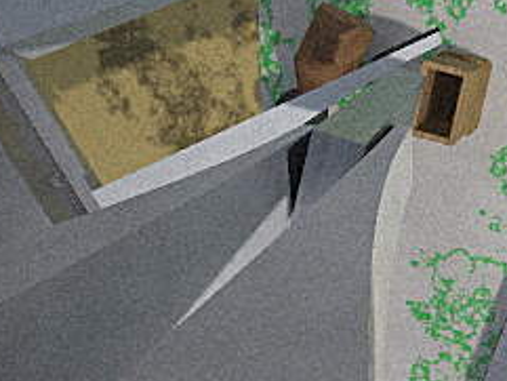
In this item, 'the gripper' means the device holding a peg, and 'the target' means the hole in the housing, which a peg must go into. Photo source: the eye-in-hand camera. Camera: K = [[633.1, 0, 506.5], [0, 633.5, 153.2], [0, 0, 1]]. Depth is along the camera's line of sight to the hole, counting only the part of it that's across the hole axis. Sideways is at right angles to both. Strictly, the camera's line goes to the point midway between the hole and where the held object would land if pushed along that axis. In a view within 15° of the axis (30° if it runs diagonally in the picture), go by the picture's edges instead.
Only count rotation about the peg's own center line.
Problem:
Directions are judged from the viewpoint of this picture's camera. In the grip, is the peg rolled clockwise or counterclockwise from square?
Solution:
Clockwise
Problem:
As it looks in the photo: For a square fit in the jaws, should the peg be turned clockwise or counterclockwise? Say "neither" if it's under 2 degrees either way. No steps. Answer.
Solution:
Counterclockwise
